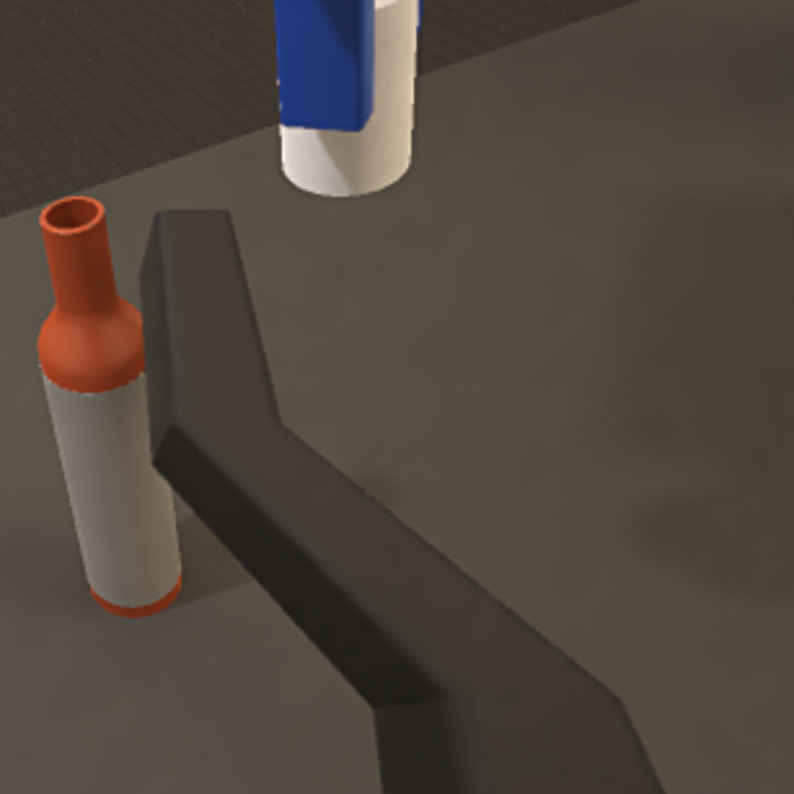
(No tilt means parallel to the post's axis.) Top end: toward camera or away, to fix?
away
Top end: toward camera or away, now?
toward
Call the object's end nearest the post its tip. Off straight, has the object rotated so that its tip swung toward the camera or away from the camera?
Away from the camera
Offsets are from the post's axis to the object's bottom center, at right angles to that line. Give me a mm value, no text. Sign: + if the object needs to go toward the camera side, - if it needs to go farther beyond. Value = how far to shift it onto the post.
-16
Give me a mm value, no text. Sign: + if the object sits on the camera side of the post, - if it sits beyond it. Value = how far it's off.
16
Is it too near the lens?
Yes
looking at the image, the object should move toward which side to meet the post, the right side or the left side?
the left side
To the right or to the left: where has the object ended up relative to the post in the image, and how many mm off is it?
To the right, 40 mm
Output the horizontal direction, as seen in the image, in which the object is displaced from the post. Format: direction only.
right
